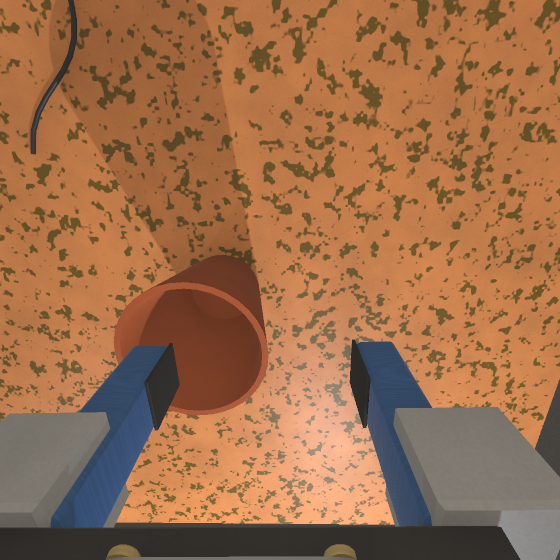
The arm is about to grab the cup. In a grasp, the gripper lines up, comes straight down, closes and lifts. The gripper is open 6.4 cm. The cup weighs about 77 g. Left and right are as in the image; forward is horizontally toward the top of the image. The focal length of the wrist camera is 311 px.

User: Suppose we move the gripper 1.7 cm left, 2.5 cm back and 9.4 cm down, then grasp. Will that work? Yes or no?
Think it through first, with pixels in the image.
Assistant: Open fingertips: [201, 313] and [295, 311]
Their height above the table: 5.3 cm
Way in: clear.
The fingers overlap it by 4.4 cm from their tips.
Width at the pads: 0.7 cm
Once gripped, the pads press on it about 10° from head-on.
Weight: about 77 g
Center of mass: [212, 312], 3.7 cm horizontally from the middle of where it's gripped
The pads can hold that.
Answer: Yes

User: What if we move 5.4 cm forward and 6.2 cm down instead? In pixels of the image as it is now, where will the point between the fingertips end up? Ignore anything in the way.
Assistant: [269, 194]

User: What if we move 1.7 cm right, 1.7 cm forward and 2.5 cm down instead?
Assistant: [306, 294]

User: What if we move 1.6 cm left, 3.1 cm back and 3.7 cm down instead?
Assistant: [238, 370]

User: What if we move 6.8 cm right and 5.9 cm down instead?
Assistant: [394, 299]

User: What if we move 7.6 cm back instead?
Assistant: [266, 506]

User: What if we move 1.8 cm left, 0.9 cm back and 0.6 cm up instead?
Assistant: [212, 394]

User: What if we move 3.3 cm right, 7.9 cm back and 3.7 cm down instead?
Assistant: [328, 442]

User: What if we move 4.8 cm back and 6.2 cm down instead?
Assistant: [271, 369]
